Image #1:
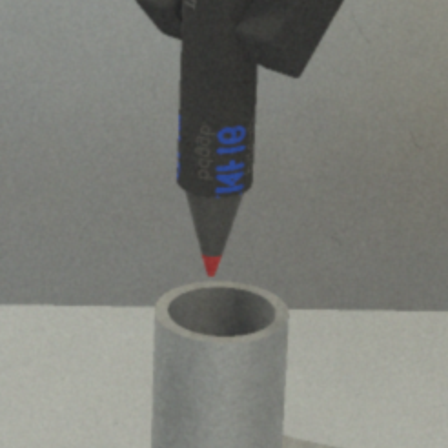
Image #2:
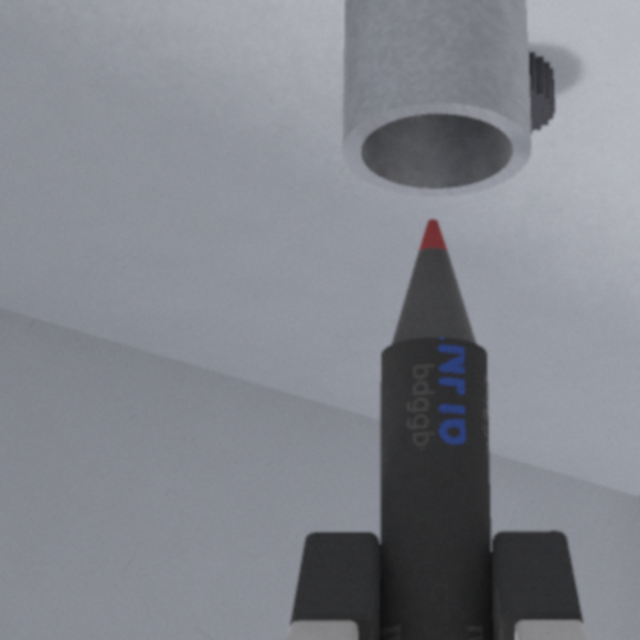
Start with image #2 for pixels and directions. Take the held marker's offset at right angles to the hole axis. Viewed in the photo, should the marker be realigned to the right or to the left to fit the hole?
Right

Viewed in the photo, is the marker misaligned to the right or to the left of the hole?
Left

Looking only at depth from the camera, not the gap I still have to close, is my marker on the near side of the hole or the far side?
It's on the far side.
